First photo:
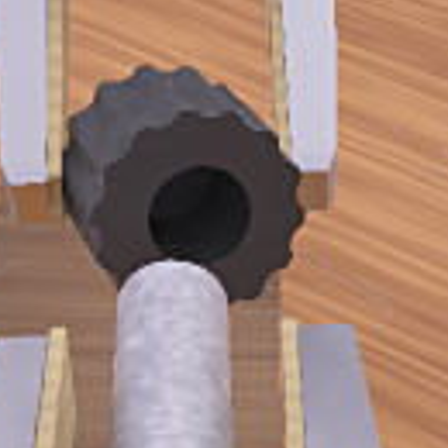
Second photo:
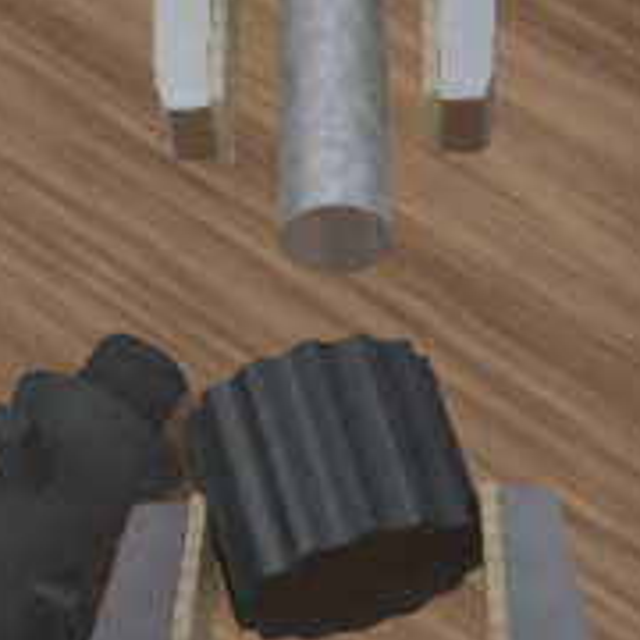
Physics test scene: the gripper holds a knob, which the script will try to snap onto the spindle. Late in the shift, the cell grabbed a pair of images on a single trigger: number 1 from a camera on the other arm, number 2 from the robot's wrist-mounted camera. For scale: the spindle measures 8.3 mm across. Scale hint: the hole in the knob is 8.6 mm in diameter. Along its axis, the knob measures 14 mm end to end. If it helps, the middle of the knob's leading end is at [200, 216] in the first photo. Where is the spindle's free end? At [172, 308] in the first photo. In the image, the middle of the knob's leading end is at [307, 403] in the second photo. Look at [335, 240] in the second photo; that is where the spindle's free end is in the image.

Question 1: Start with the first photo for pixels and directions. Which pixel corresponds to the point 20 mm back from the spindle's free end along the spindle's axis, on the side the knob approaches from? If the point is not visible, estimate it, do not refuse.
[173, 184]

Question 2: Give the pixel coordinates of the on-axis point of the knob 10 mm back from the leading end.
[169, 178]

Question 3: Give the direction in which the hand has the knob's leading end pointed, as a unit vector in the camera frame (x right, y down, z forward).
[0.30, 0.40, -0.87]

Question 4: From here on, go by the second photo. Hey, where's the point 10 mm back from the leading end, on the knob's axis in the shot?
[347, 529]

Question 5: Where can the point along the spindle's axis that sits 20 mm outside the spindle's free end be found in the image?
[339, 472]

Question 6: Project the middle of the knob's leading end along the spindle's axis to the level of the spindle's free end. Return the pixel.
[306, 241]

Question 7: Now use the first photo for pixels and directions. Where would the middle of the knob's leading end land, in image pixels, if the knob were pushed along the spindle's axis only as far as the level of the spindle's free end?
[201, 307]

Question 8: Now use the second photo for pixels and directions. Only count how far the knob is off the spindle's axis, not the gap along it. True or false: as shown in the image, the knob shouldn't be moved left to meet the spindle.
True

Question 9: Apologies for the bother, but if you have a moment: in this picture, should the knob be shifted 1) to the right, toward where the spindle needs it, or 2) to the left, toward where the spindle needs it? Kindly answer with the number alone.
1

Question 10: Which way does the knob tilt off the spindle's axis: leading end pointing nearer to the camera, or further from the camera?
Nearer

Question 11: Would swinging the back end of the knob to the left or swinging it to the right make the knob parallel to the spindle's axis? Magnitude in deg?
Left, 16°

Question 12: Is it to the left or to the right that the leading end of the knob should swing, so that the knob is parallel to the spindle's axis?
Right

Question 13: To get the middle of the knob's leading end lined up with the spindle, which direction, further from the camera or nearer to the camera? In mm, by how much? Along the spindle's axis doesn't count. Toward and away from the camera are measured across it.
Nearer, 0.1 mm

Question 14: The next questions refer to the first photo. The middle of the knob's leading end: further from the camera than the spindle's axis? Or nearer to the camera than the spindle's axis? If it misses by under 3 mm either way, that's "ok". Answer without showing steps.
ok

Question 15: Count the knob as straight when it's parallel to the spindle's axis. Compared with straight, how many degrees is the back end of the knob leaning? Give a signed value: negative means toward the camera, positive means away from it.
+9°

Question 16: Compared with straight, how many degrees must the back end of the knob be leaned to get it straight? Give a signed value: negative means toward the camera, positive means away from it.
-9°

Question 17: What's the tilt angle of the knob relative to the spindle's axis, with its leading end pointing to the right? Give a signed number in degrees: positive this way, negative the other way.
15
